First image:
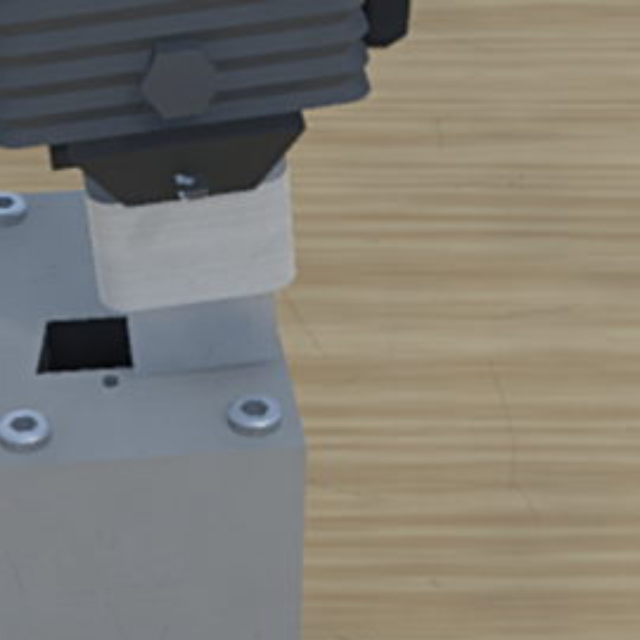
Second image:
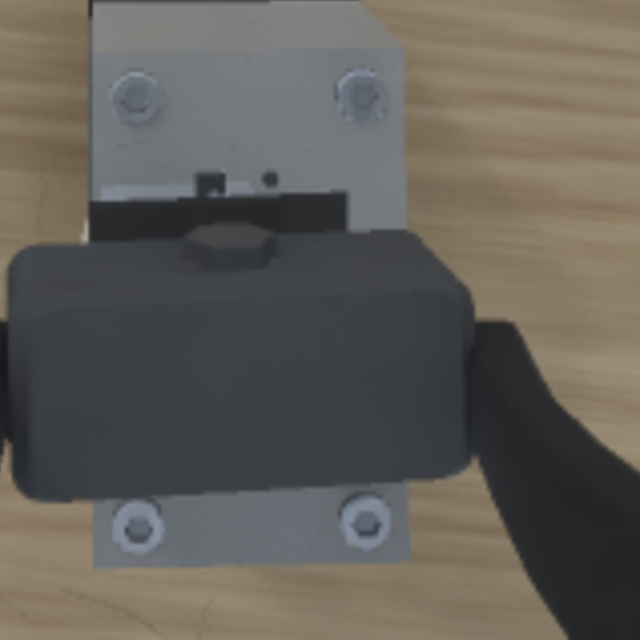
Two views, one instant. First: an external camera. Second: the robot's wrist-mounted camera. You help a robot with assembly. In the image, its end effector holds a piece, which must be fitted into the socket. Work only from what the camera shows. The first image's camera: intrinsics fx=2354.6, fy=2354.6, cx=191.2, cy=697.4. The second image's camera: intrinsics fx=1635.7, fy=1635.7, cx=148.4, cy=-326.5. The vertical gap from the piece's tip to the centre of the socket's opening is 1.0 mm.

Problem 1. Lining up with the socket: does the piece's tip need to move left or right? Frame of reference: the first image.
left
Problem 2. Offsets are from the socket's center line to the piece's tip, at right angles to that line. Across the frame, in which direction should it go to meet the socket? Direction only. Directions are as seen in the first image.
left
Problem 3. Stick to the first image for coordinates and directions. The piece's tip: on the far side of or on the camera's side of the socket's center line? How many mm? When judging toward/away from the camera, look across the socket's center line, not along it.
camera's side, 1.9 mm
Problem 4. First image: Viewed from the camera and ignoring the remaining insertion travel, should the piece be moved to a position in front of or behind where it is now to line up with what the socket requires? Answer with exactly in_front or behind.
behind
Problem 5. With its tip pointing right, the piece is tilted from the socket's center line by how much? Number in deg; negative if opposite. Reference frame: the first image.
4.8
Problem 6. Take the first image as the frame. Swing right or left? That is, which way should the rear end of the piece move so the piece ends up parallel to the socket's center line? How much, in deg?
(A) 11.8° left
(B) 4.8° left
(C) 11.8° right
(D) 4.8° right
D
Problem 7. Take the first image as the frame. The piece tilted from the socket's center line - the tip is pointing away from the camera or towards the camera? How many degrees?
away, 1.8°
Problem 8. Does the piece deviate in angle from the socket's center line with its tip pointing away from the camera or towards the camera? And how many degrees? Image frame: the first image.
away, 1.8°
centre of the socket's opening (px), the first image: [105, 343]
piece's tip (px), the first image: [202, 342]
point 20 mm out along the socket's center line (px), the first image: [99, 201]
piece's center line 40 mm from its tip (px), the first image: [171, 50]
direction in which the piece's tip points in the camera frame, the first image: [0.09, 0.72, 0.69]
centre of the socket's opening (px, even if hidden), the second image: [270, 250]
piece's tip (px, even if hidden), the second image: [173, 230]
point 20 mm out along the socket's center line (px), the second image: [290, 308]
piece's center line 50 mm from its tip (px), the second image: [245, 384]
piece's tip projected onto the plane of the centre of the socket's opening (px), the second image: [173, 227]
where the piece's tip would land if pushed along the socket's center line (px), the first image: [202, 349]
